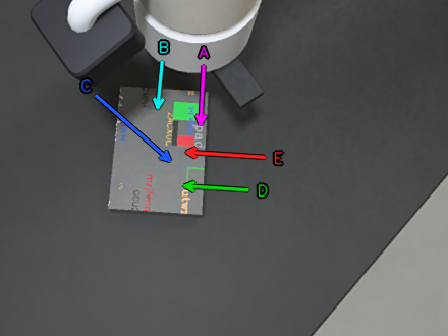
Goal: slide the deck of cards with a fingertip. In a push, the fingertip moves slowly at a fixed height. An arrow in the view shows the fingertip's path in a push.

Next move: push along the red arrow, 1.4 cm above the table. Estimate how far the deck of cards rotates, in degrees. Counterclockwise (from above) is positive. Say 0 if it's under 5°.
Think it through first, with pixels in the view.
The push goes from (264, 157) to (187, 152).
In the view, it goes mostly left.
The center of mass is at (160, 151).
The push's line passes through the center of mass.
Pushing left, through the center of mass, slides it with almost no turn.
Answer: 0
